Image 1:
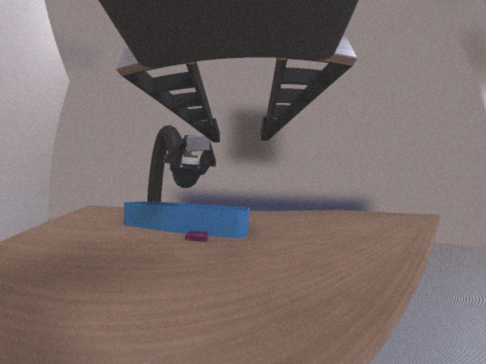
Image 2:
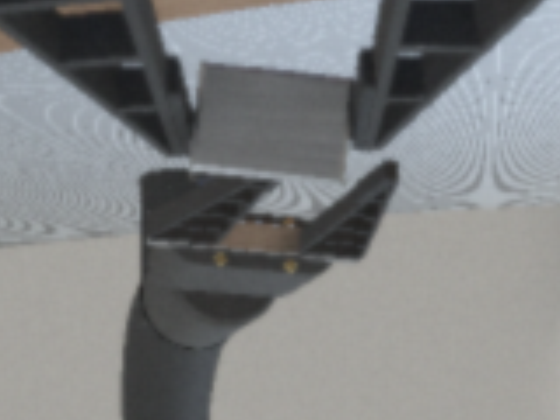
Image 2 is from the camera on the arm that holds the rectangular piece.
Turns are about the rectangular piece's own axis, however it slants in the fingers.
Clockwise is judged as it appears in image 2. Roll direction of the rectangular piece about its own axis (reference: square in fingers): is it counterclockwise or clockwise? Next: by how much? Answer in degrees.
Clockwise, 8.4°
